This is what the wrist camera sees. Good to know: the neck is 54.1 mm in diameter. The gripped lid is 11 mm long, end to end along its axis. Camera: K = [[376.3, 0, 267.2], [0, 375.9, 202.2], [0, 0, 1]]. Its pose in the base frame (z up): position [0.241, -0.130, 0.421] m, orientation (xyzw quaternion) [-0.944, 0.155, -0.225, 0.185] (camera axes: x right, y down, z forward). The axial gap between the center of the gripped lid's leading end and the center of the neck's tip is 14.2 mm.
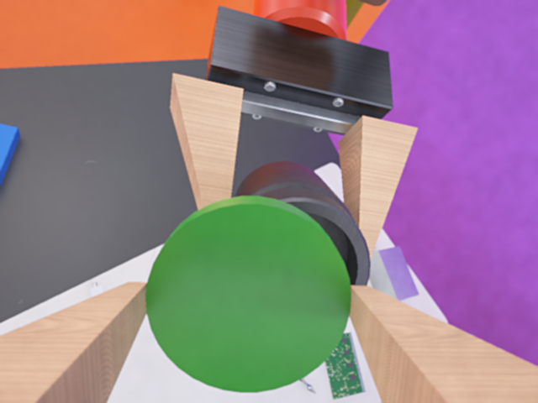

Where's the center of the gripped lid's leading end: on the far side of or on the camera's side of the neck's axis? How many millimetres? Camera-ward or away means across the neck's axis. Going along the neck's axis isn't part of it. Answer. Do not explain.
Camera's side, 2.5 mm

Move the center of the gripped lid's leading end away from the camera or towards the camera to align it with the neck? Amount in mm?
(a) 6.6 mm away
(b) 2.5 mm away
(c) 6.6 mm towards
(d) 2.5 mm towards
b

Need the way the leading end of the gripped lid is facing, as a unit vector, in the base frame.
[0.49, 0.48, -0.73]

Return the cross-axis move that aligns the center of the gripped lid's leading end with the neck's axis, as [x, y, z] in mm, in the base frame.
[14.2, -6.8, 5.2]

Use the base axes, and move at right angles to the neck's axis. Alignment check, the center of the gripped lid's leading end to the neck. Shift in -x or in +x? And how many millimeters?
+x, 14.2 mm

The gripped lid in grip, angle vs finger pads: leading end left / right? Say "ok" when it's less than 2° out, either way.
ok

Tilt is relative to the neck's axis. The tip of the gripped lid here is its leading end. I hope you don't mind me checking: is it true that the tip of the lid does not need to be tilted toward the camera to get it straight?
No

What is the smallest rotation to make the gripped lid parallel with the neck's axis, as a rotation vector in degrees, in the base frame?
[1, -1, 0]

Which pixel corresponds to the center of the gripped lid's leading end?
[249, 287]

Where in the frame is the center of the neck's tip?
[296, 271]

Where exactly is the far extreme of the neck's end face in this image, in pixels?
[301, 334]

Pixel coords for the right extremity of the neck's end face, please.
[368, 264]

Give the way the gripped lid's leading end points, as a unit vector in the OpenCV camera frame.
[-0.03, -0.22, 0.98]

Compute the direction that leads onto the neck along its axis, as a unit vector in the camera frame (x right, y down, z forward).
[-0.02, -0.24, 0.97]

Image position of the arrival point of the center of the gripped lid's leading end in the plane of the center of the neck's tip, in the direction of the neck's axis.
[250, 269]

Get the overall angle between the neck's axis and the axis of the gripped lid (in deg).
2°
